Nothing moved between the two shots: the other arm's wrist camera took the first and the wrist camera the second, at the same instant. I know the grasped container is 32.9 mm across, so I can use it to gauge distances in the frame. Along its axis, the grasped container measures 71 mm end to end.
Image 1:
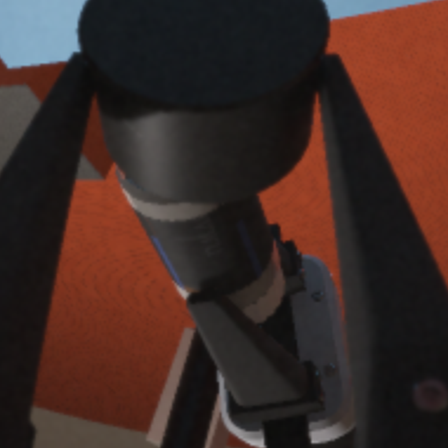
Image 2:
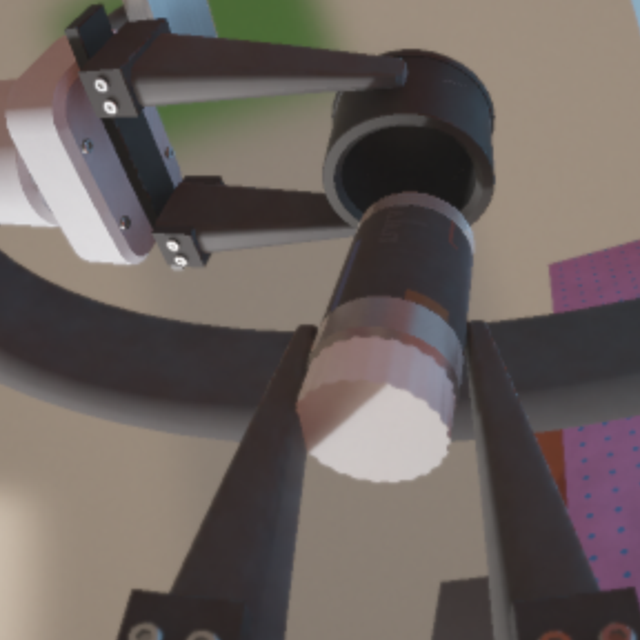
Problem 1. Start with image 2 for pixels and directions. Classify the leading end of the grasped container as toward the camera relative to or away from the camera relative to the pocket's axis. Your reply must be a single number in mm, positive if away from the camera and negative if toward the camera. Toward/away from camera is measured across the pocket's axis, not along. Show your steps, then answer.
Image 2: leading end at (415, 240), pocket at (408, 184)
Image 1: leading end at (174, 149), pocket at (207, 119)
Let g be the gap along the axis, d the offset away from image 2's camera, and s the offset to the right in image 2
s ≈ 3.2 mm
In image 2 it looks 15.3 mm out along the axis: 0.66 g + 0.76 d - 0.01 s = 15.3
In image 1 it looks -8.6 mm across the axis (right is positive): -1.0 d - 0.1 s = -8.6
Solving: g = 13.7 mm, d = 8.3 mm
Answer: 8.3
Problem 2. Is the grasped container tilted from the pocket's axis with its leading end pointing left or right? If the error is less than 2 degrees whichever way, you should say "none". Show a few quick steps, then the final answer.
Leading end at (415, 240)
50 mm back along its center line: (386, 363)
If it were straight, that would be at (406, 395)
The difference has a component of 21.7 px left
At about 4.48 px/mm, that's 21.7 / 4.48 = 4.8 mm
Its rear end leans asin(4.8 / 50) = 6° that way, so its leading end points right
Answer: right
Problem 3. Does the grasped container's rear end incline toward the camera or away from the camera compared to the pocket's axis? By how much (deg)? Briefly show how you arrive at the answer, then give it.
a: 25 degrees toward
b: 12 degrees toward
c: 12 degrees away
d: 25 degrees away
If it were straight, the grasped container would be seen about 46° from end-on
It's seen about 34° from end-on
Its rear end leans 46 - 34 = 12° toward the camera, so its leading end points away from the camera
Answer: b
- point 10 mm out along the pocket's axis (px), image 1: (208, 146)
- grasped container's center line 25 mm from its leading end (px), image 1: (199, 207)
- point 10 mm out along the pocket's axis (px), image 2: (406, 208)
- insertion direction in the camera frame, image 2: [0.04, -0.66, 0.75]
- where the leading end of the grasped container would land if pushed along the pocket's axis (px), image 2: (417, 206)
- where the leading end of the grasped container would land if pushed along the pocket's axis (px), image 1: (170, 113)
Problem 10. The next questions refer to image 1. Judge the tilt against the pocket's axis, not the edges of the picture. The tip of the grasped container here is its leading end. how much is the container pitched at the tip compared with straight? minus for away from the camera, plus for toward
-5°
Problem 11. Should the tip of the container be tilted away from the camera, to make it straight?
No
